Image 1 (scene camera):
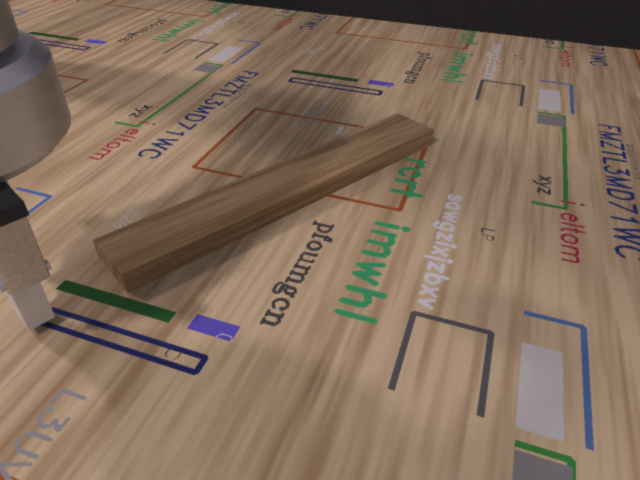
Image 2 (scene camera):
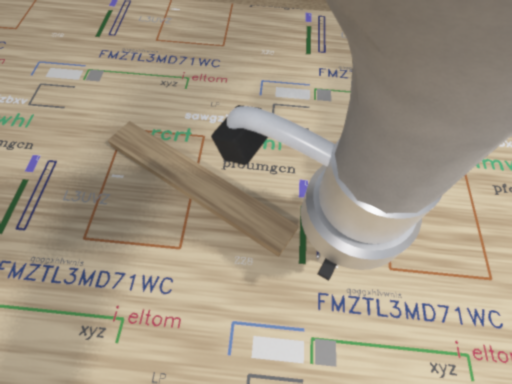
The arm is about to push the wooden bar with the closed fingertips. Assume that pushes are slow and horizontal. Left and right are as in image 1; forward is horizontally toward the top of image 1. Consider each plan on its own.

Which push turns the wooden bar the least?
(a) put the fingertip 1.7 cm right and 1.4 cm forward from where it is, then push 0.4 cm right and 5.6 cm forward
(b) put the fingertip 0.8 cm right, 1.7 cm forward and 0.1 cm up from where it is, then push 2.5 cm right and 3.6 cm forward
(b)

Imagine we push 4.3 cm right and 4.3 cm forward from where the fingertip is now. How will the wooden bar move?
It slides along with almost no turn.

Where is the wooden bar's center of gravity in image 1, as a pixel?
(290, 184)

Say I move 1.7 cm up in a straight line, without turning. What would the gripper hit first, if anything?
Nothing

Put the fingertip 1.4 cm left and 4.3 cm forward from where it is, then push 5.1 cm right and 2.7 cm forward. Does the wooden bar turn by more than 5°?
No

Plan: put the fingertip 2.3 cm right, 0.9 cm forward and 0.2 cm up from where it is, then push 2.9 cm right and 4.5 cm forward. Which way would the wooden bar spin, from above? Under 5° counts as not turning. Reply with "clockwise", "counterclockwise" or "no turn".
no turn
